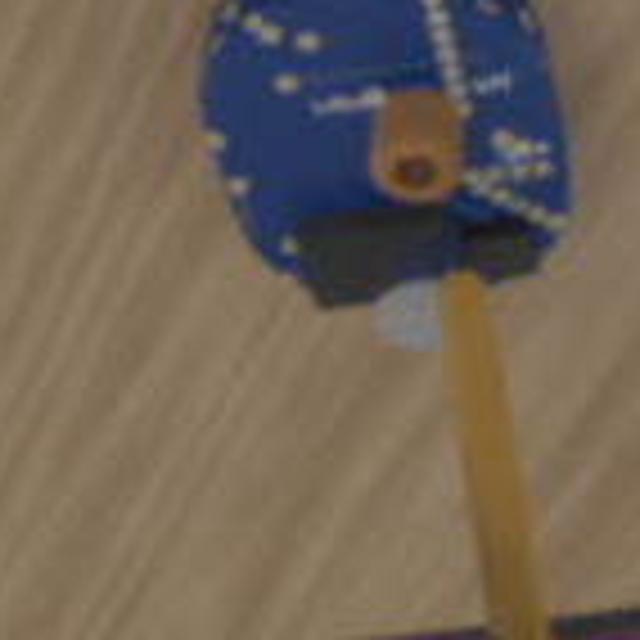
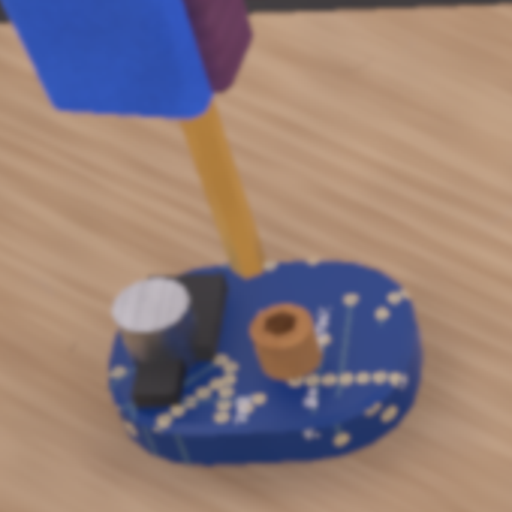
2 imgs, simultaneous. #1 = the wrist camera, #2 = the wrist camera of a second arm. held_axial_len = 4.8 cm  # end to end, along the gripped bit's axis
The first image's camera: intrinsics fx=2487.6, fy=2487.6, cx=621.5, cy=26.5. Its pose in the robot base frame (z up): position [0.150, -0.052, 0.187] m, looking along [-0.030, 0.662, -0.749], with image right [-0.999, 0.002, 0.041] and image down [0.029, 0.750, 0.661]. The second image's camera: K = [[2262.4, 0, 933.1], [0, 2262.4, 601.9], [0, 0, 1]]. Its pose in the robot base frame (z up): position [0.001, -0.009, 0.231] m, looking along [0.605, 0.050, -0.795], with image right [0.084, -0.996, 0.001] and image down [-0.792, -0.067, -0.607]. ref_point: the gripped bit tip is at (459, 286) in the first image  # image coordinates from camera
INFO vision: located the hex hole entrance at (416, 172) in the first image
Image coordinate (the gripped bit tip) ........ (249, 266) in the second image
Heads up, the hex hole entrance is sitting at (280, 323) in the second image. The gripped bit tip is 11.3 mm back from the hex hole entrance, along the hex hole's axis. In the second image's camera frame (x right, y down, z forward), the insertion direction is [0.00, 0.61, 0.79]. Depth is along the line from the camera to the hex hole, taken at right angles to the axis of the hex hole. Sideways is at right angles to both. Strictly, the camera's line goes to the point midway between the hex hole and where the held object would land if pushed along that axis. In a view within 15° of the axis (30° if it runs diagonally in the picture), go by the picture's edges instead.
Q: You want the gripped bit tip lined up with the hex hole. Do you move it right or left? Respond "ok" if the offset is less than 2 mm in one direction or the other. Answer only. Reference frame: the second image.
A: ok

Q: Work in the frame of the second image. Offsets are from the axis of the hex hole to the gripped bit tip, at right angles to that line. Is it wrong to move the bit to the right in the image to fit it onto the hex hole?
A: No

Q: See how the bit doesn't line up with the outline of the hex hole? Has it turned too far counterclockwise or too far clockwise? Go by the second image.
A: clockwise

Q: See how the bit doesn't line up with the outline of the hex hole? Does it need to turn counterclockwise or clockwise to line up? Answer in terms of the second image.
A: counterclockwise

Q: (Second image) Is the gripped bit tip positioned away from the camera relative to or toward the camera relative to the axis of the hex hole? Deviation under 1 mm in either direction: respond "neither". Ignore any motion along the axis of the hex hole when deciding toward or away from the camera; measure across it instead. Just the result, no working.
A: Toward

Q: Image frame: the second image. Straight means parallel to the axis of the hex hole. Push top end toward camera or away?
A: away

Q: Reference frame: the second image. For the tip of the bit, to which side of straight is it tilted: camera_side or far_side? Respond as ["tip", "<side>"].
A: ["tip", "far_side"]
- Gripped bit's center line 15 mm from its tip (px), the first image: (488, 453)
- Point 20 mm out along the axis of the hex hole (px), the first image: (410, 392)
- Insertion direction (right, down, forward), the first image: [-0.04, -0.66, 0.75]
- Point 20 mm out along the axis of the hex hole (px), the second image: (233, 177)
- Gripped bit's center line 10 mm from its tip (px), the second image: (227, 200)
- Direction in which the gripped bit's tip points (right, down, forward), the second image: [-0.05, 0.50, 0.87]
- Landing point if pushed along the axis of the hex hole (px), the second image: (275, 345)
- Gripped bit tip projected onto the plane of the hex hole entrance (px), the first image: (461, 167)
